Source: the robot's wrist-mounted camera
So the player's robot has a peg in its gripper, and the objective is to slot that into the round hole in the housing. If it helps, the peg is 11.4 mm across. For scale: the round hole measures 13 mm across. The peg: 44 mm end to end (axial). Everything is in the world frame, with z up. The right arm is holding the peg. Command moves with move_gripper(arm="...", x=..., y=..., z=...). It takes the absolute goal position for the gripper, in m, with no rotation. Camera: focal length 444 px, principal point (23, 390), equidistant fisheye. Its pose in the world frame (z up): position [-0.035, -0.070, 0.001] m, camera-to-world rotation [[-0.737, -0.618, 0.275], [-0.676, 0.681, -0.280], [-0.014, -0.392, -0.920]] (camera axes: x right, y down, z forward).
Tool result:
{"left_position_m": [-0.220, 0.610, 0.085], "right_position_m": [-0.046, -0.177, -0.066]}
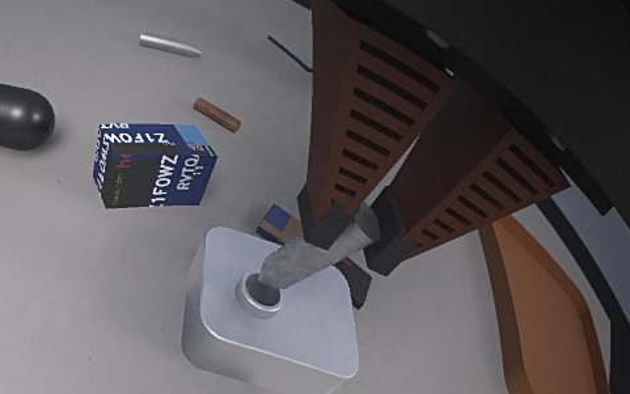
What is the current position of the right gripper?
[-0.046, -0.177, -0.066]
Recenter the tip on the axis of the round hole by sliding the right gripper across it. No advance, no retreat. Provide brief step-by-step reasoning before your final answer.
Now at [-0.046, -0.177, -0.066]
Move by [-0.002, 0.000, 0.000]
x: -0.046 - 0.002 = -0.048
y: -0.177 + 0.000 = -0.177
z: -0.066 + 0.000 = -0.066
Answer: move_gripper(arm="right", x=-0.048, y=-0.177, z=-0.066)
